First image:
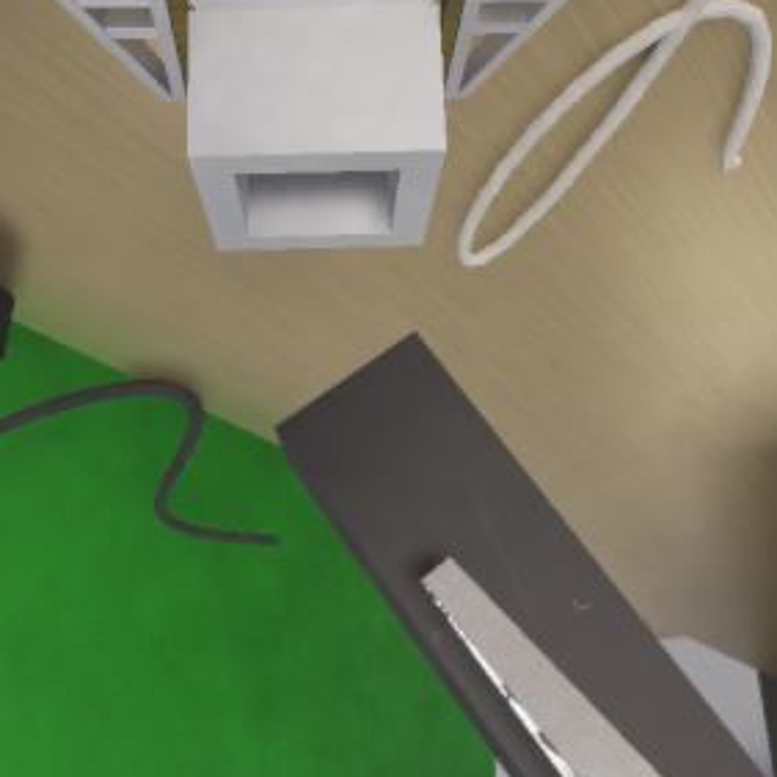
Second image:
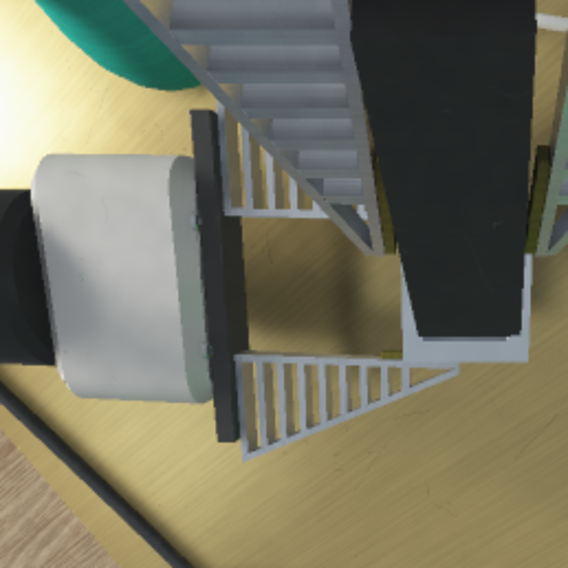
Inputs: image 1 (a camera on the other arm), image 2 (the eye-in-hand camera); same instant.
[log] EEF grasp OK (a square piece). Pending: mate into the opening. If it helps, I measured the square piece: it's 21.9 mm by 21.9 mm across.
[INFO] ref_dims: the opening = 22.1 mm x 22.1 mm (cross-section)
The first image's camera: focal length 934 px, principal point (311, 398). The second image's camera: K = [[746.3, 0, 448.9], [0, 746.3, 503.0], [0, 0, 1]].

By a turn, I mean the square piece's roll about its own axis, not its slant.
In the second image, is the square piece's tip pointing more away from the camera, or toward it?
Away
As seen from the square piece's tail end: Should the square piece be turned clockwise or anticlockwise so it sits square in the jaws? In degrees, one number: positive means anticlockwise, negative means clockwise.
1.2
